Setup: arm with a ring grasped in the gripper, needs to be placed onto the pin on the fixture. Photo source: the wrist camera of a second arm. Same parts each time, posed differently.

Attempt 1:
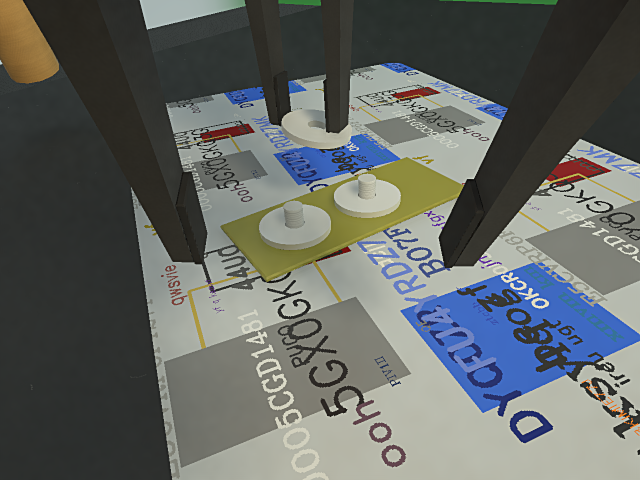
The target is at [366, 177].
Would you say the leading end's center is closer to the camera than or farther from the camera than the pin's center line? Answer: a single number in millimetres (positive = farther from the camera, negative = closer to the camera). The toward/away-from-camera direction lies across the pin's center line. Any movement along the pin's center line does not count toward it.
7.8
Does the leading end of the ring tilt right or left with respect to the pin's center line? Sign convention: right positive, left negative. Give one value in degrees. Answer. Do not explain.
-11
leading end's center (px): [316, 131]
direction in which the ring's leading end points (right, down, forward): [-0.14, 0.75, 0.64]

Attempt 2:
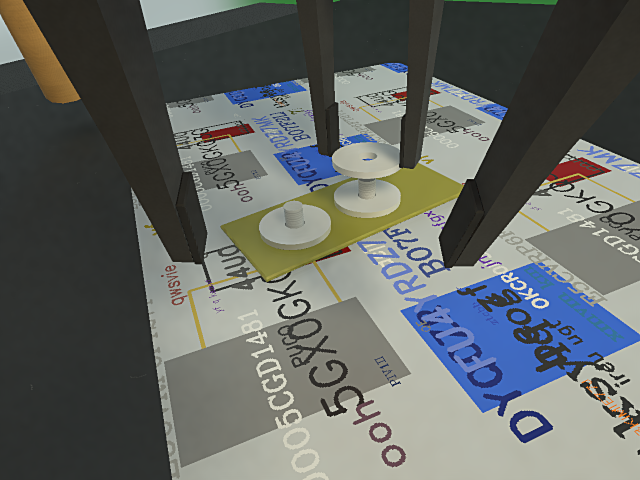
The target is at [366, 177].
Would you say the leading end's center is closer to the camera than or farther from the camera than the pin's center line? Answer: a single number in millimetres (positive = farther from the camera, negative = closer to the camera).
-2.9
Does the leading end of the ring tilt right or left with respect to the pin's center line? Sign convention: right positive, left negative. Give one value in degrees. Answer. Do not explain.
0
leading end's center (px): [367, 162]
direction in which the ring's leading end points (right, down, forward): [0.06, 0.82, 0.57]

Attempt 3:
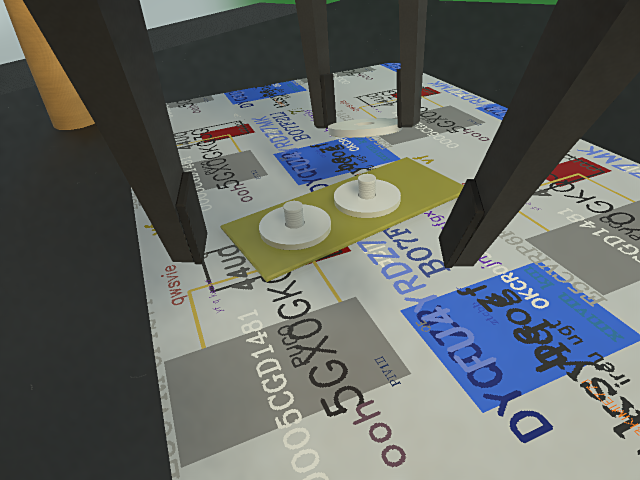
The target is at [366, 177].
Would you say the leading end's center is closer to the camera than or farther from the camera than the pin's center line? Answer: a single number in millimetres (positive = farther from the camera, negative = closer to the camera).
-1.6
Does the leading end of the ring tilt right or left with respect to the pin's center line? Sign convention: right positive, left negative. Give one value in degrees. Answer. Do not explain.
2
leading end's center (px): [364, 131]
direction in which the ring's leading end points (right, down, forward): [0.08, 0.92, 0.37]

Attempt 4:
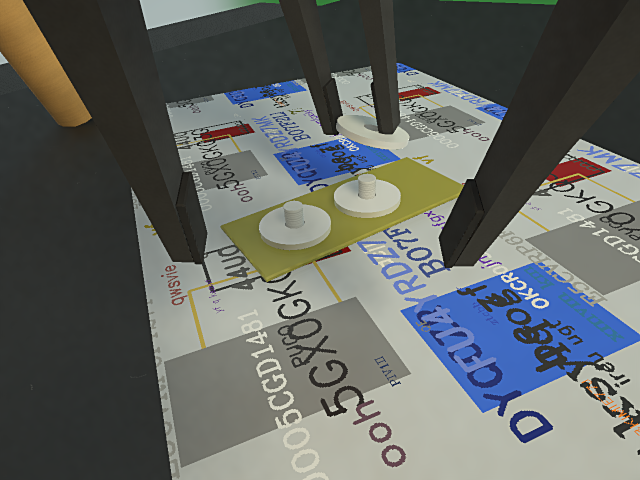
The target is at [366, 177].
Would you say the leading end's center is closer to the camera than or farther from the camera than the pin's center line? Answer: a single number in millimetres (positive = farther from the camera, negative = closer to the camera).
-2.7
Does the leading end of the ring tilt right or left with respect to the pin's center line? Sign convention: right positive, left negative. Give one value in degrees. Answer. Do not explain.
-15
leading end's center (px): [371, 135]
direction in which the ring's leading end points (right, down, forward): [-0.20, 0.83, 0.52]

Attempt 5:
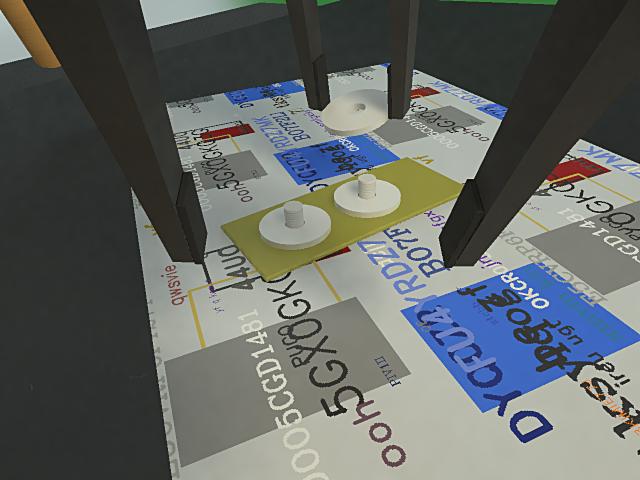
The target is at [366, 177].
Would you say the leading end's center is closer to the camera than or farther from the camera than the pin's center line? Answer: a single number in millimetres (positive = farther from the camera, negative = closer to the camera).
11.2
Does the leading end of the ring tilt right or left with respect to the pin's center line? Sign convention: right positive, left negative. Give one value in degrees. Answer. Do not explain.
11
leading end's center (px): [357, 115]
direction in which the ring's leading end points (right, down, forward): [0.26, 0.66, 0.71]
